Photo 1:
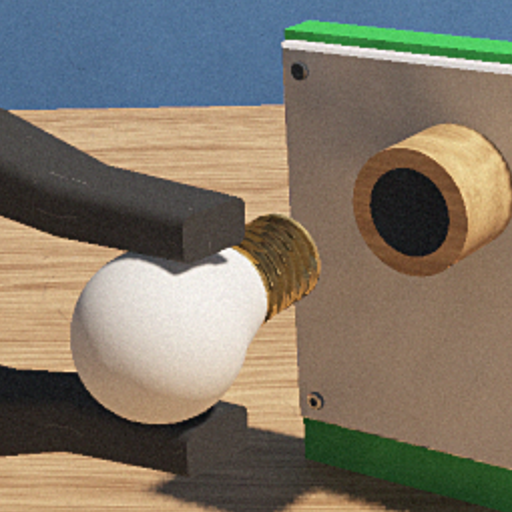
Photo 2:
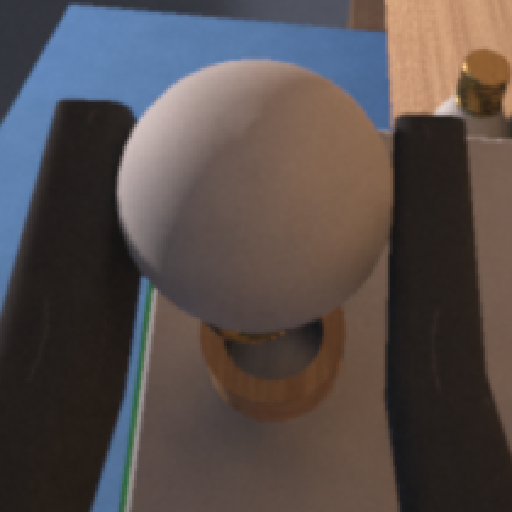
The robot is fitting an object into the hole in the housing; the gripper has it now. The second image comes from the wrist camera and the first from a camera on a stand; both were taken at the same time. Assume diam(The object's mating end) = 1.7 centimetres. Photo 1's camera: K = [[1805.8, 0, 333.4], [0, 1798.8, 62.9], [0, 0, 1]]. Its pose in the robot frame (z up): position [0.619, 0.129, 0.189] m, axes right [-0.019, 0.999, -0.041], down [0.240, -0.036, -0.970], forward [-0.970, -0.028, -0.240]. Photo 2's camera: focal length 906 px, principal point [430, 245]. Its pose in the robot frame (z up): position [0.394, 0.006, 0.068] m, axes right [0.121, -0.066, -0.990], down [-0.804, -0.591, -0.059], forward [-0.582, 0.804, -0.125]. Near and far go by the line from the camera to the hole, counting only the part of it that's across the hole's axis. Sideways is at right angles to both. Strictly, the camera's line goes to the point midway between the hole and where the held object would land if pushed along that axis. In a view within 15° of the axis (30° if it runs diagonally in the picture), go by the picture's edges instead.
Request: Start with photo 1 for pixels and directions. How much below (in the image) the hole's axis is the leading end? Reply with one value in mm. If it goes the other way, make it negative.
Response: -4.1
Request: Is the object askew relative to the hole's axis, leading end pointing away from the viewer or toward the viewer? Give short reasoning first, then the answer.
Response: Leading end at [285, 254]
50 mm back along its center line: [102, 370]
If it were straight, that would be at [104, 349]
The difference has a component of 12.4 px away from the viewer
At about 4.3 px/mm, that's 12.4 / 4.3 = 2.9 mm
Its tail end leans asin(2.9 / 50) = 3° that way, so its leading end points toward the viewer
Answer: toward
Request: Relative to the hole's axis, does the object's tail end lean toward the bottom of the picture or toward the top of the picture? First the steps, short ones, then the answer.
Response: Leading end at [285, 254]
50 mm back along its center line: [102, 370]
If it were straight, that would be at [104, 349]
The difference has a component of 17.6 px toward the bottom of the picture
At about 6.24 px/mm, that's 17.6 / 6.24 = 2.8 mm
Its tail end leans asin(2.8 / 50) = 3° that way, so its leading end points toward the top of the picture
Answer: down
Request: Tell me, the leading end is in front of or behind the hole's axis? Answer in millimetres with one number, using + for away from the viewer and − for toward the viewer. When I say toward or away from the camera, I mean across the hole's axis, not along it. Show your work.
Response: Photo 1: leading end at [285, 254], hole at [409, 212]
Photo 2: leading end at [249, 290], hole at [273, 331]
Let g be the gap along the axis, d the offset away from photo 1's camera, and s the offset downward in photo 1
s ≈ -4.1 mm
In photo 1 it looks 23.4 mm out along the axis: 0.6 g + 0.8 d + 0.01 s = 23.4
In photo 2 it looks 6.3 mm out along the axis: 0.27 g - 0.88 d + 0.38 s = 6.3
Solving: g = 36.2 mm, d = 2.2 mm
Answer: 2.2
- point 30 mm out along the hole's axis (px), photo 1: [323, 259]
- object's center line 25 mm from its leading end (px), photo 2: [256, 230]
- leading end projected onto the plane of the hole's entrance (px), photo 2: [258, 351]
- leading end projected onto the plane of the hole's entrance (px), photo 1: [391, 198]
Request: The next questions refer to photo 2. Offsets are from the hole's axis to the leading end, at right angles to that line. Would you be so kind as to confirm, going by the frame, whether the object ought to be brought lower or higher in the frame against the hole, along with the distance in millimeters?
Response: Higher, 4.0 mm
